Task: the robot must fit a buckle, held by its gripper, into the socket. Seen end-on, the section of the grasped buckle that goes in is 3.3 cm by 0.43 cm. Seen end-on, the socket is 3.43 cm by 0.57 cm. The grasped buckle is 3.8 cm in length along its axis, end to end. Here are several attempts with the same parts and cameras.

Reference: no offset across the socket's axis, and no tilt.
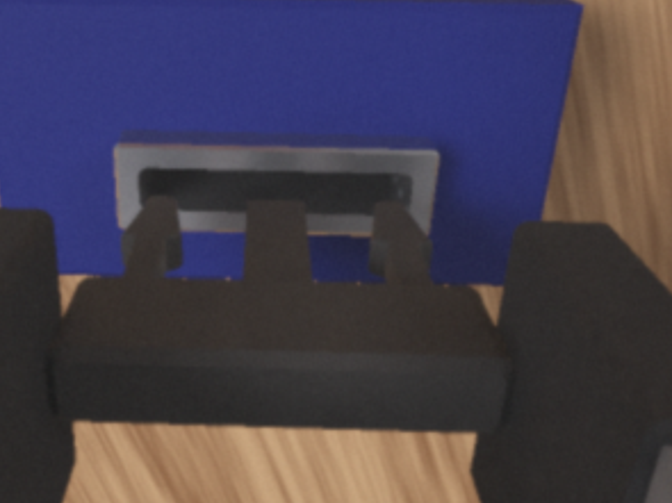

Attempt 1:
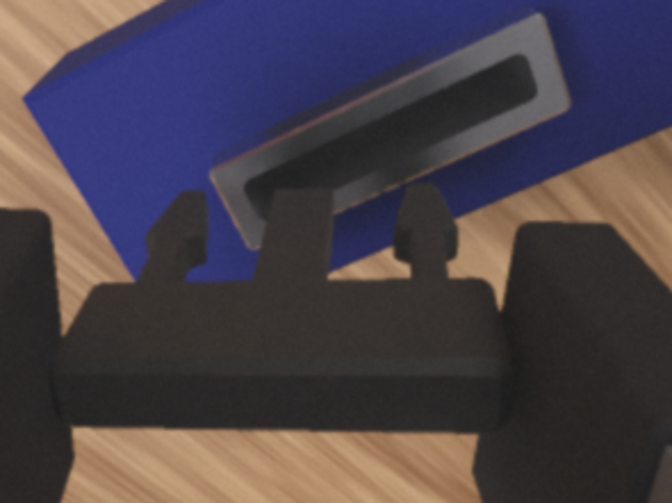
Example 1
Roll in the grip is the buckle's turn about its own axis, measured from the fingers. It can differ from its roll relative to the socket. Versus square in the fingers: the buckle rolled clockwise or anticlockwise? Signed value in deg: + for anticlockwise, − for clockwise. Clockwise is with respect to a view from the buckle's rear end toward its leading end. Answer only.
6
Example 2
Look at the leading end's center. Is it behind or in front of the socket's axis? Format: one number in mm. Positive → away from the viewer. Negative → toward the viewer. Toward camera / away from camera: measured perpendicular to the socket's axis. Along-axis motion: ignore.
4

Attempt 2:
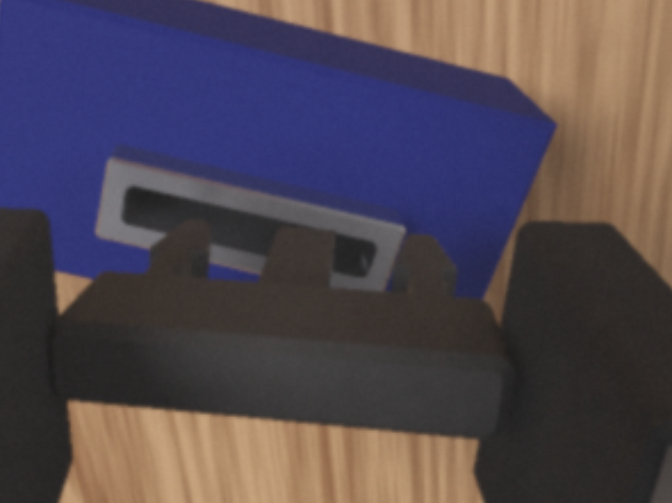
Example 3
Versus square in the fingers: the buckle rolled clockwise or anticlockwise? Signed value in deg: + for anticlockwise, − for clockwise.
0
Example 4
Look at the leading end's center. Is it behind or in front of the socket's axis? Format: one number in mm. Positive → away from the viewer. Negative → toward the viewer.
-3

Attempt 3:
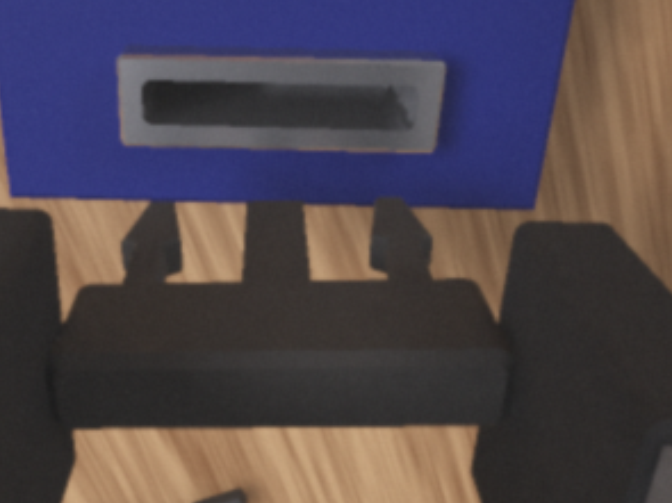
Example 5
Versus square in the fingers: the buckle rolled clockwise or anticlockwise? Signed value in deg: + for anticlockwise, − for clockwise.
3
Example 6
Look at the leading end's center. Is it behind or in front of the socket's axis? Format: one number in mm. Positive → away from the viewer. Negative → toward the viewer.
10

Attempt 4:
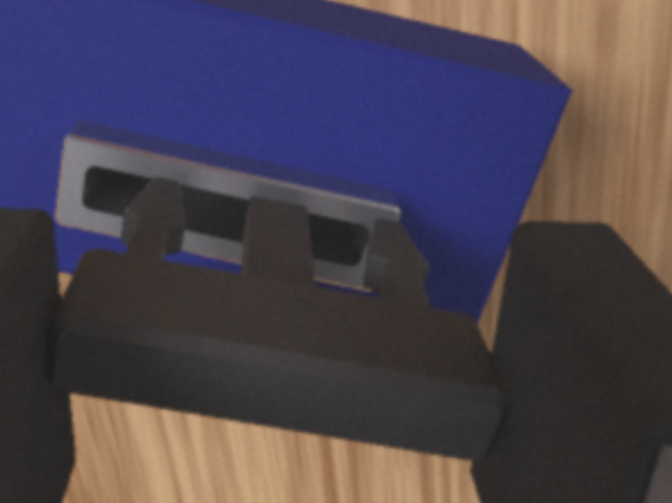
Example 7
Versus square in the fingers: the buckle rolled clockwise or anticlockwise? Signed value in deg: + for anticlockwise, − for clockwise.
-10
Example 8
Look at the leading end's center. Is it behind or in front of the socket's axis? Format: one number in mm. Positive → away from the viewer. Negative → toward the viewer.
-1

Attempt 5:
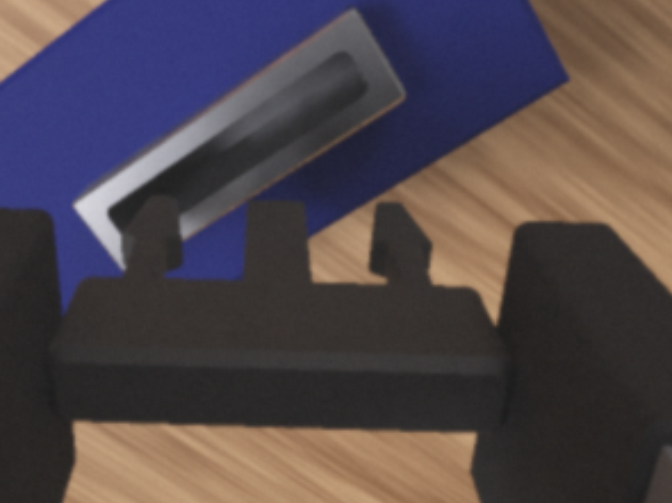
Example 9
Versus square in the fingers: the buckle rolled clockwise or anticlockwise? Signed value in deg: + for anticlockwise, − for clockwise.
0
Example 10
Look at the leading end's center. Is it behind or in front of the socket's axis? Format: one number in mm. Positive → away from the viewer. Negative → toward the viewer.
6

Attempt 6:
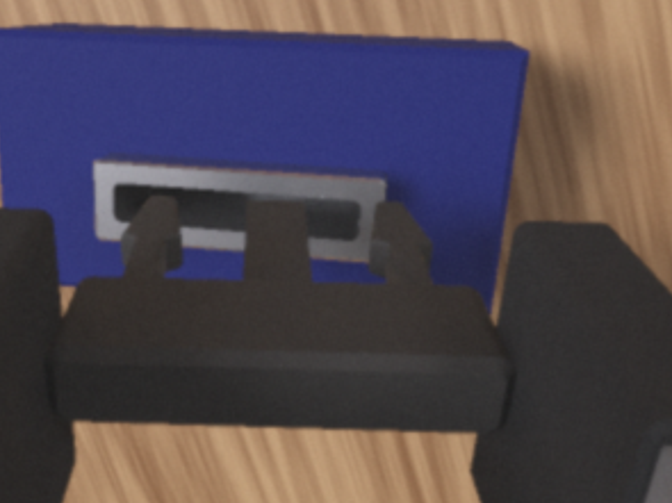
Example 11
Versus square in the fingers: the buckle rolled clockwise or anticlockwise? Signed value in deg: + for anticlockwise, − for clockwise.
0
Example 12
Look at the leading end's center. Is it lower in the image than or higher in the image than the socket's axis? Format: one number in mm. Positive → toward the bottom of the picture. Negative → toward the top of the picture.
-3

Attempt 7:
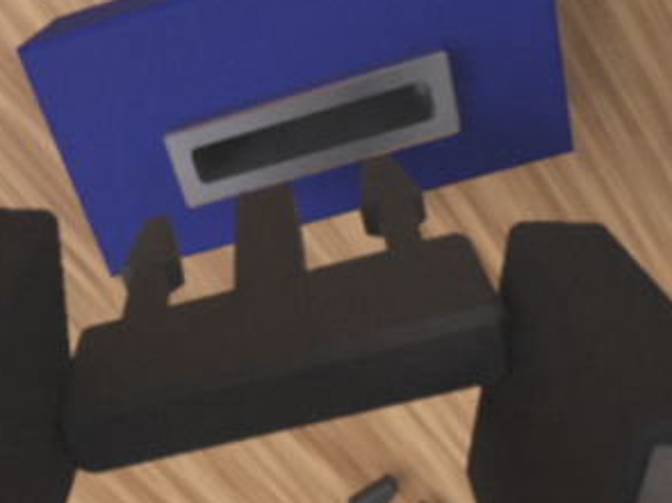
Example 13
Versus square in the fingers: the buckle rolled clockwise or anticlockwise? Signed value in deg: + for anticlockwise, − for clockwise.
17
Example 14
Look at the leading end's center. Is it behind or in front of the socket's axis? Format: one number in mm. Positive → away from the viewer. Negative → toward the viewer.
1
